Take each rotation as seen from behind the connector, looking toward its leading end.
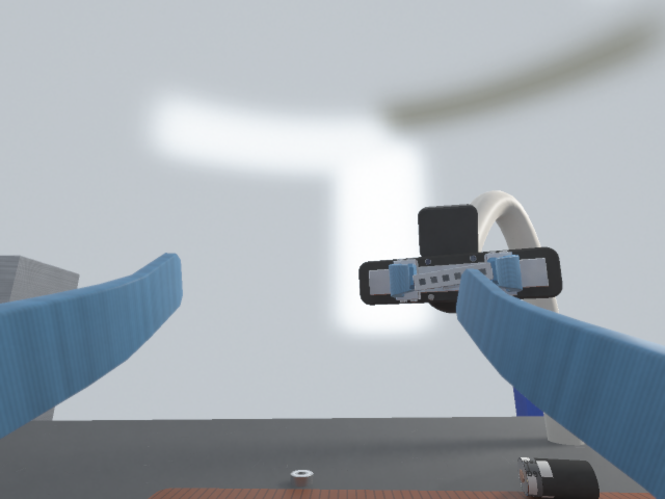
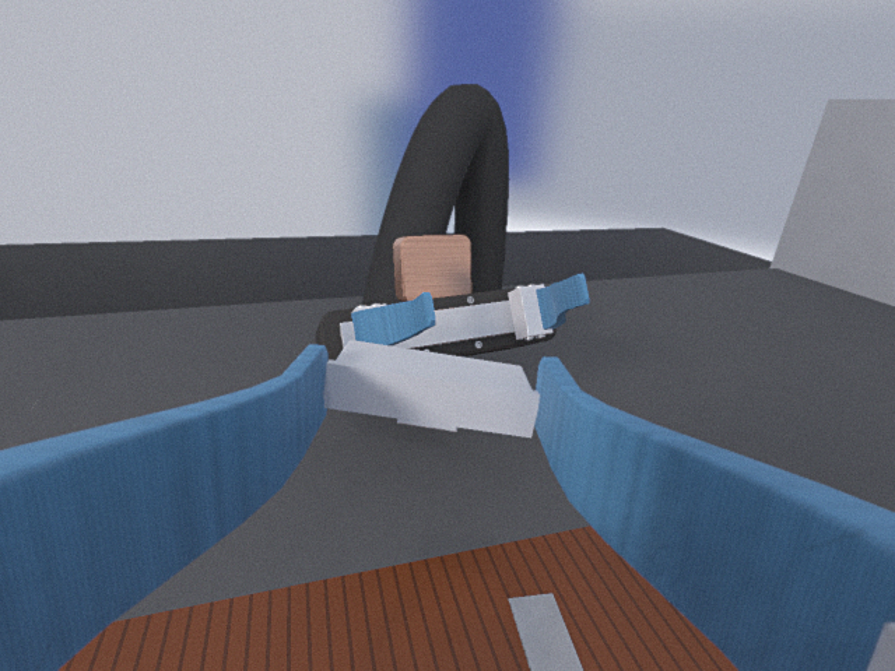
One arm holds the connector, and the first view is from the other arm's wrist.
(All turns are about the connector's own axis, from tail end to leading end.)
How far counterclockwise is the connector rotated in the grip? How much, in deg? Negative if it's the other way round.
-6

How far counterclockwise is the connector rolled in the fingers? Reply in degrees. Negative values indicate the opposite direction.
-6

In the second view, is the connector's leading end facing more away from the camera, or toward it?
Away
